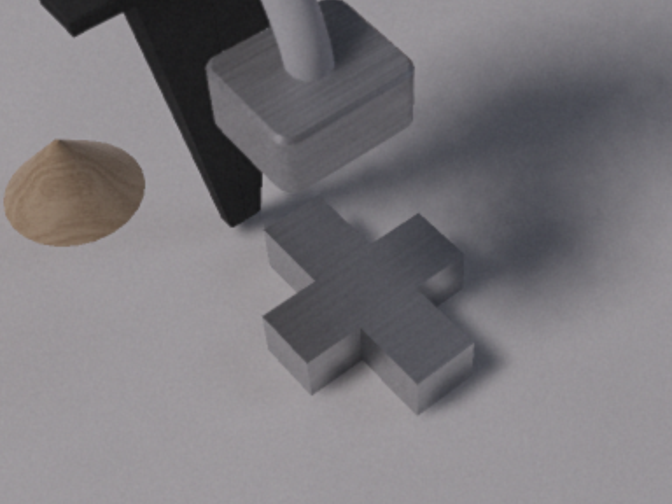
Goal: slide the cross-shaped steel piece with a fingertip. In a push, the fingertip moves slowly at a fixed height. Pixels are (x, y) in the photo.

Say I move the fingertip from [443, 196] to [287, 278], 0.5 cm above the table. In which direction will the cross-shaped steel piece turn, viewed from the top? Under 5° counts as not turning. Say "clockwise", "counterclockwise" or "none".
counterclockwise

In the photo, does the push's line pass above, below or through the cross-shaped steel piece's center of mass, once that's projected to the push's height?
Above it

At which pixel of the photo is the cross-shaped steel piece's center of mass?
[366, 301]
